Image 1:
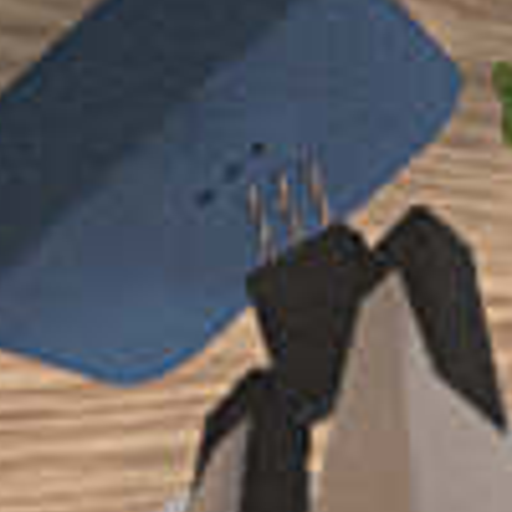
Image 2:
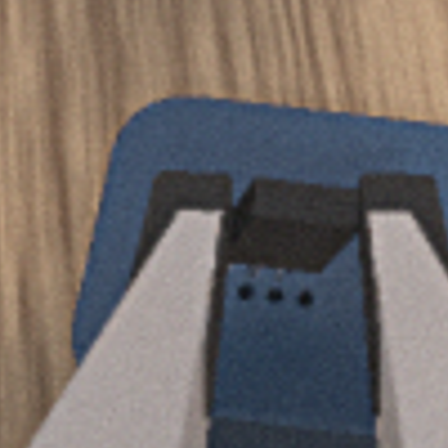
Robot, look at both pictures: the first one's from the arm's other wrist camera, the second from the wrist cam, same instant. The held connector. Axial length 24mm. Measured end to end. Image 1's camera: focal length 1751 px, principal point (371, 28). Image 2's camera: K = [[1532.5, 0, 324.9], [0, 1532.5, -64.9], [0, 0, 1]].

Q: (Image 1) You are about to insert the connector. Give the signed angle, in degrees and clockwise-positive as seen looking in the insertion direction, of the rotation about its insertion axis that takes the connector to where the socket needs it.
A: +7°
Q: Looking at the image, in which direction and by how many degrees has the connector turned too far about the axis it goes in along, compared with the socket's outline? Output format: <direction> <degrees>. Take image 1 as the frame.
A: counterclockwise 7
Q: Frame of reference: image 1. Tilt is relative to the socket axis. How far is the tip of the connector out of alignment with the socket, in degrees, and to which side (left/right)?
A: 17 degrees, right
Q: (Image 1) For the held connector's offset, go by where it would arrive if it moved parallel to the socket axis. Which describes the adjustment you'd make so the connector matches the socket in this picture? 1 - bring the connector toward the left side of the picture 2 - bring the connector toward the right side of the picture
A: 1
